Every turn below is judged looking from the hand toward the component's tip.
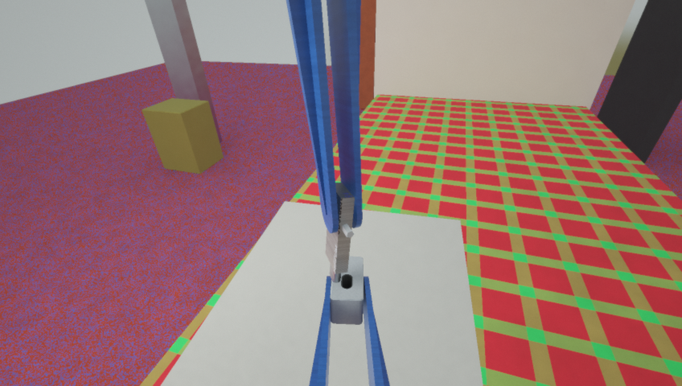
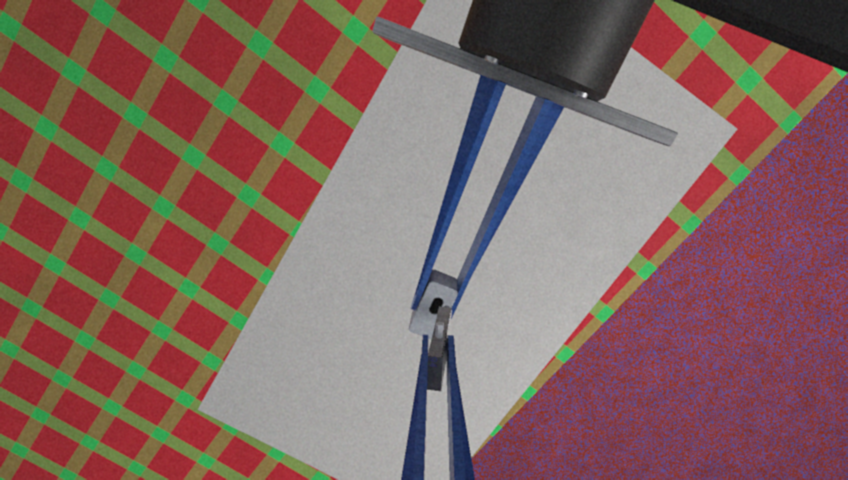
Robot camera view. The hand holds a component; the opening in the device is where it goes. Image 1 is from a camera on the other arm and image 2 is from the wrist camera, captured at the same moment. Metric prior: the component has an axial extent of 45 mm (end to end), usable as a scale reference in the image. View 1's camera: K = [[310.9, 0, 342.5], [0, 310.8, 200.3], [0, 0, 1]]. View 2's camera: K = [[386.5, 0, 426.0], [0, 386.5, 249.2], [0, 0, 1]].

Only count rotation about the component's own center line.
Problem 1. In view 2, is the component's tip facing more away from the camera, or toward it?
Away
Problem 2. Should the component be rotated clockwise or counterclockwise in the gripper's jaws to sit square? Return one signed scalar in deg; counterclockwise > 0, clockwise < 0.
0
